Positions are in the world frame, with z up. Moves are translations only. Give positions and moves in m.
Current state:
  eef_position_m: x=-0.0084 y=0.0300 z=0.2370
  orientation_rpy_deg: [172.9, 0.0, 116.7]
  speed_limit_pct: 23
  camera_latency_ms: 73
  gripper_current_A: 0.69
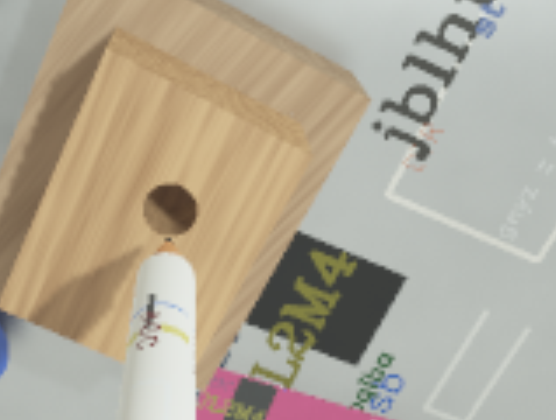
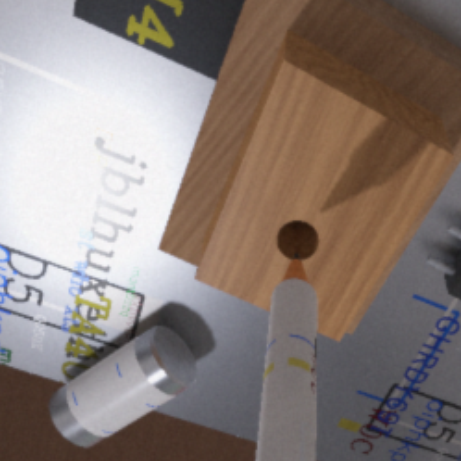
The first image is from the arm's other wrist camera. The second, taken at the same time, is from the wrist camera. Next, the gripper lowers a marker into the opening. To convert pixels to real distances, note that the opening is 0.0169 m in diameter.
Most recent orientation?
[172.9, 0.0, 116.7]

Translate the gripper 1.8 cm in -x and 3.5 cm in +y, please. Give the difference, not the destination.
x=-0.0180 y=0.0350 z=0.0000
